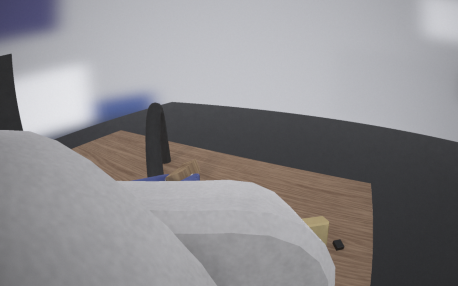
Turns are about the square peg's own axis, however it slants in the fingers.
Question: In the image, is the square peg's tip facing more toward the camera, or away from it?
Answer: away
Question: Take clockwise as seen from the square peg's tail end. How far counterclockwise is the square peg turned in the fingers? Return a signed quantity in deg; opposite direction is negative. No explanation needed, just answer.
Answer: 19
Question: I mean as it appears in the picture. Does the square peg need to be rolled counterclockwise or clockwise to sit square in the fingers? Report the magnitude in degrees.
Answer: clockwise, 19 degrees
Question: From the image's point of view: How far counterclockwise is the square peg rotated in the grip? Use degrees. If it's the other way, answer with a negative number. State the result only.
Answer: 19
